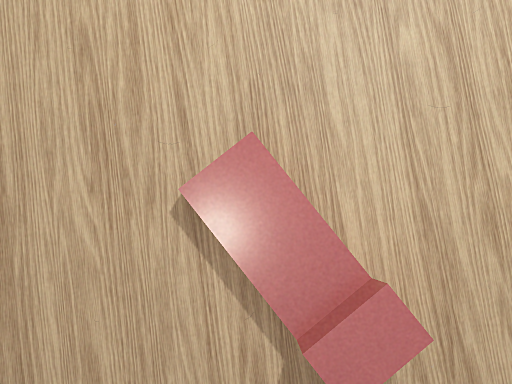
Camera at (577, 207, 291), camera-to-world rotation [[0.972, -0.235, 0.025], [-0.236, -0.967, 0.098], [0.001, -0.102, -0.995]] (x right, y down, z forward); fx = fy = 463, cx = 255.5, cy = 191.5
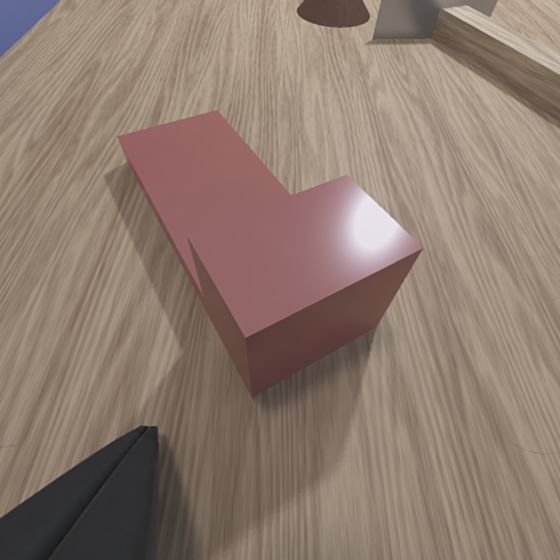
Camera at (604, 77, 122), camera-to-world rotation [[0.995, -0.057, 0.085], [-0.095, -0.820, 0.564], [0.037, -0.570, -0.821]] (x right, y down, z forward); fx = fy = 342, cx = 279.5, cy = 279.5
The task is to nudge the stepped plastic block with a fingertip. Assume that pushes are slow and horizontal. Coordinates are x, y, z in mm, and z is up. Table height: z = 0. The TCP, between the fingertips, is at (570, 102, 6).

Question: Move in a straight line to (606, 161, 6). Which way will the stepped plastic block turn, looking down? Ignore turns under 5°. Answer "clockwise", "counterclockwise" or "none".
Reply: counterclockwise

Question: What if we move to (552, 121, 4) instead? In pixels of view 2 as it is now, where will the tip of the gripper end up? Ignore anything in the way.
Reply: (106, 379)

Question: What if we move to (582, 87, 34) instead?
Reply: (162, 477)
